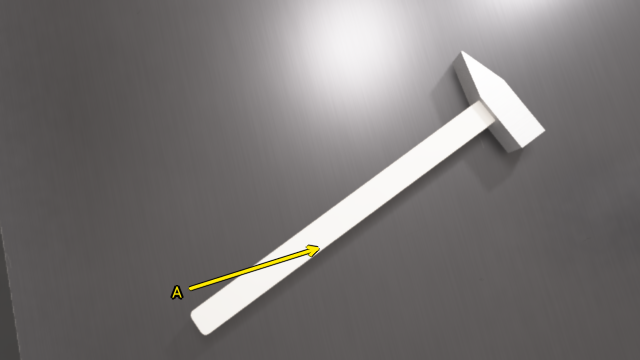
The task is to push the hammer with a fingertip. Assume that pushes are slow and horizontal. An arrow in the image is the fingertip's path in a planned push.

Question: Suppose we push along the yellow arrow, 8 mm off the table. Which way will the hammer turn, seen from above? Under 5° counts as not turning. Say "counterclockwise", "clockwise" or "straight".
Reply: counterclockwise
